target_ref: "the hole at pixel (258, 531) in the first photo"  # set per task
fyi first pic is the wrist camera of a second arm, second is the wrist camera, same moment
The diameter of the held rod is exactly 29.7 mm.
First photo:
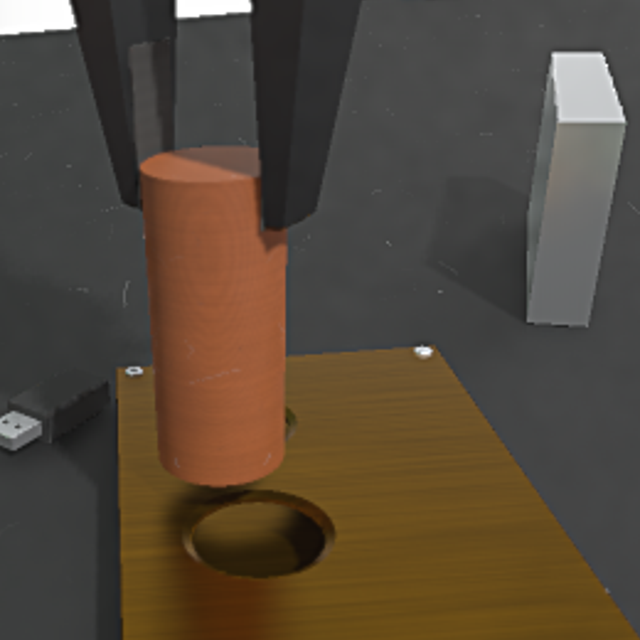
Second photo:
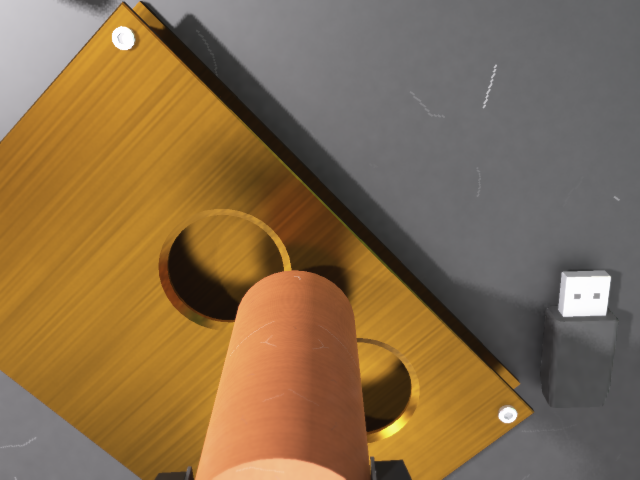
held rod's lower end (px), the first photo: (221, 452)
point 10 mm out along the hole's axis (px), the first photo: (258, 494)
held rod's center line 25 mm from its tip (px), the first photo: (218, 355)
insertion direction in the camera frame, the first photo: [0.05, 0.85, 0.52]
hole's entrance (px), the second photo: (224, 272)
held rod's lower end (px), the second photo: (295, 324)
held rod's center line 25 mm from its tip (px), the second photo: (291, 381)
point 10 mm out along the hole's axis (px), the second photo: (218, 288)
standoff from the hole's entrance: 9.1 mm
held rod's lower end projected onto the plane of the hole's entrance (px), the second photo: (297, 308)
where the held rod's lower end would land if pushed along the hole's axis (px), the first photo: (221, 484)
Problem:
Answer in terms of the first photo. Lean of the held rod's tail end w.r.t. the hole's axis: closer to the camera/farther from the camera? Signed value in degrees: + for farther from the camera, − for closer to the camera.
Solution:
1
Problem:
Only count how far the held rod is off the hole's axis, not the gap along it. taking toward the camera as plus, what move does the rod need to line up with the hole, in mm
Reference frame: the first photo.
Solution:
+19.4 mm
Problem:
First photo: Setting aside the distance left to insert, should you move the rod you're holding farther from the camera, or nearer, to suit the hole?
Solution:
Nearer
